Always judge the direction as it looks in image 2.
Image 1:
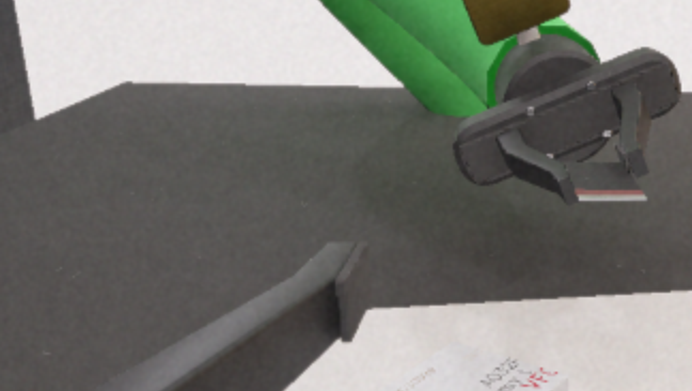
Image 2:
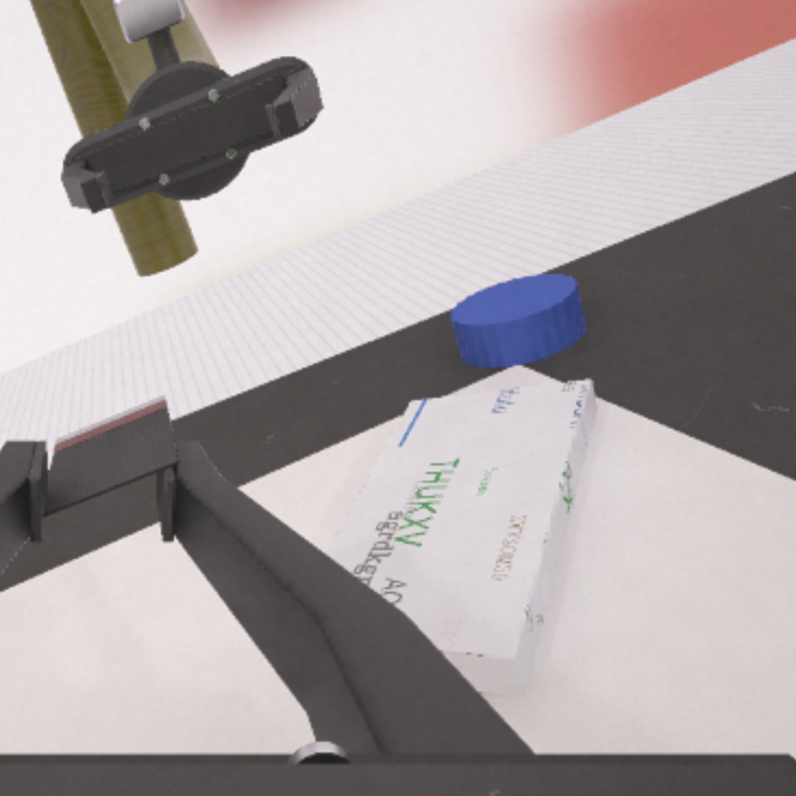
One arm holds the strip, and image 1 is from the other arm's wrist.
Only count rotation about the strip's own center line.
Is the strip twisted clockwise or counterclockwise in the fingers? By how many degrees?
counterclockwise, 23.3°
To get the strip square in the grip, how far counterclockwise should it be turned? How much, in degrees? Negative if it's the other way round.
-23.3
